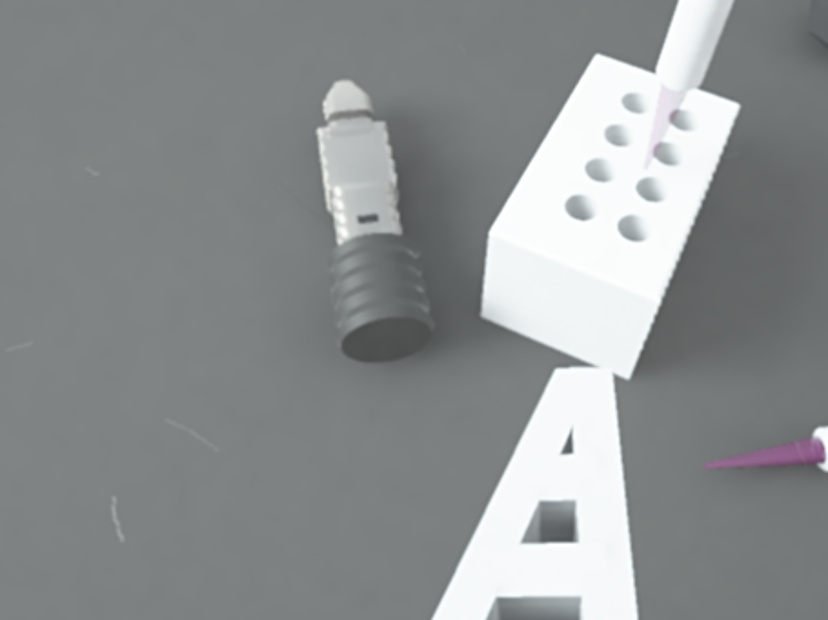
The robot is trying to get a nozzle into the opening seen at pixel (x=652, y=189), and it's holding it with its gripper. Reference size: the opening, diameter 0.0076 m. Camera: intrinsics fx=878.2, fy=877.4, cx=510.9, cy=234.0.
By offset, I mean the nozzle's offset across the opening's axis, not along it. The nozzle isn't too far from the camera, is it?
Yes, it is.

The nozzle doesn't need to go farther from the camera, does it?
No, it doesn't.

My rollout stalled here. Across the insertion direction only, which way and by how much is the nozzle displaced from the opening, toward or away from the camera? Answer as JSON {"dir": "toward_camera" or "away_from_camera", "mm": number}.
{"dir": "away_from_camera", "mm": 4.0}

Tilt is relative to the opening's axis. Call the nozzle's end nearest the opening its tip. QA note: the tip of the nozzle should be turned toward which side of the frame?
Right

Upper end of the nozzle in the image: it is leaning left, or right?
right

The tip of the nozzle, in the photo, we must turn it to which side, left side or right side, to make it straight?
right

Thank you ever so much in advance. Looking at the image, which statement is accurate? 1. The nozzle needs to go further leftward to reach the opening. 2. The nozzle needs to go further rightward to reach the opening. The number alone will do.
2

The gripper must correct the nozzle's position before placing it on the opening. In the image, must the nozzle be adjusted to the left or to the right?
To the right
